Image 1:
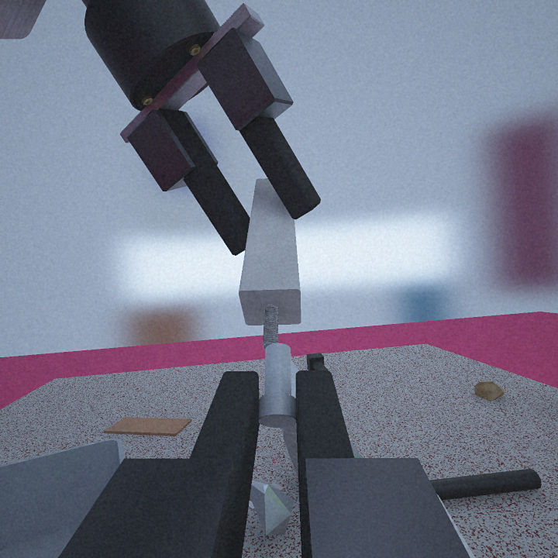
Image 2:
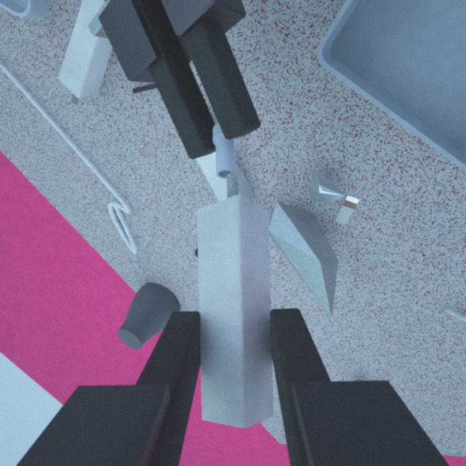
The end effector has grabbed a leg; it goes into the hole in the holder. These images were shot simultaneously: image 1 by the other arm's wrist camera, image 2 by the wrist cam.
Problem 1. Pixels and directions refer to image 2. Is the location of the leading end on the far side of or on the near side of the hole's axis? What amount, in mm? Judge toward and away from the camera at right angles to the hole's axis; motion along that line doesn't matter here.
0.8 mm to the near side

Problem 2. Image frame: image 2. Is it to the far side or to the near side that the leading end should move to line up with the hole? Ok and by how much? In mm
0.8 mm to the far side
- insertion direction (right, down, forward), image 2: [-0.02, -0.94, 0.34]
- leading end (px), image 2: x=232, y=176
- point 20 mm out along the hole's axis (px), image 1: x=278, y=307
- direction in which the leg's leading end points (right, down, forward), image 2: [-0.02, -0.94, 0.34]
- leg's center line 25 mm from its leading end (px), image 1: x=271, y=296
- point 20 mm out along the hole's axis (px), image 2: x=226, y=211
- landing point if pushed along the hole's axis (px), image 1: x=270, y=351
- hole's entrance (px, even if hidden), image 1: x=278, y=349
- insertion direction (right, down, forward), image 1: [-0.01, 0.75, -0.66]
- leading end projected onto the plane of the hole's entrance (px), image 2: x=232, y=173
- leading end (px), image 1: x=270, y=347
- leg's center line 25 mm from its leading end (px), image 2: x=233, y=224

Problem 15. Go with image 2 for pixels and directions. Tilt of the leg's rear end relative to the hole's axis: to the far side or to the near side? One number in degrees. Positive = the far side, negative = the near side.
0
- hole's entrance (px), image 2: x=225, y=174

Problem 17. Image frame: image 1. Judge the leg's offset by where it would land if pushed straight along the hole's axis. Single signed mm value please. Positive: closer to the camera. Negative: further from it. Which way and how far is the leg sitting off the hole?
-1.6

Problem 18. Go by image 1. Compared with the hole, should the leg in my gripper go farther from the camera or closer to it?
It should go closer to the camera.
